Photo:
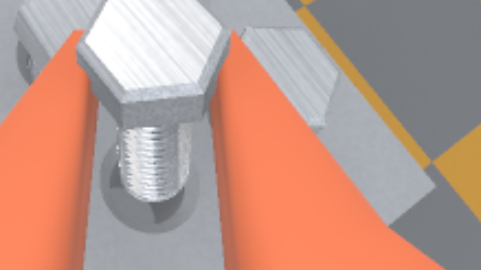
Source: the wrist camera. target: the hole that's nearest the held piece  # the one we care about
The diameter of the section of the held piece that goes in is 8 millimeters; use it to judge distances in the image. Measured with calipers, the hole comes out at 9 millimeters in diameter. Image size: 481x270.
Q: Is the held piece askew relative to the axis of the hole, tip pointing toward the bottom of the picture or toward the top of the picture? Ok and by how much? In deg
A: 5° down
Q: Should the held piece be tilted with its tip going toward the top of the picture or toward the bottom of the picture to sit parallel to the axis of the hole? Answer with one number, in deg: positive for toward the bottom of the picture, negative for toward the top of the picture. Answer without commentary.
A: -5
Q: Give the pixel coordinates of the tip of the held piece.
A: (154, 170)
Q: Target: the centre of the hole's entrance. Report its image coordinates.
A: (150, 181)
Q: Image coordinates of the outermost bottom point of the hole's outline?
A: (150, 220)
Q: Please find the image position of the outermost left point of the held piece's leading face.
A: (120, 171)
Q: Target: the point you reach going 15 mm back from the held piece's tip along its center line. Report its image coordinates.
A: (154, 102)
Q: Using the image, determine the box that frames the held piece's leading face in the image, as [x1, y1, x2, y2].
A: [120, 139, 187, 202]
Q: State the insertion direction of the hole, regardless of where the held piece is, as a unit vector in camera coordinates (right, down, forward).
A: [-0.25, 0.58, 0.78]
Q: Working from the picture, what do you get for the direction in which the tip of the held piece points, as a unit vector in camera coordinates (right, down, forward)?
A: [0.00, 0.67, 0.75]
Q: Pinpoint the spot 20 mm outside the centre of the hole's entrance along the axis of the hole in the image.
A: (200, 110)
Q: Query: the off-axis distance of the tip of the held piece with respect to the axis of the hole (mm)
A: 0.4
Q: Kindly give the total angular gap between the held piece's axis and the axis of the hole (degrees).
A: 15
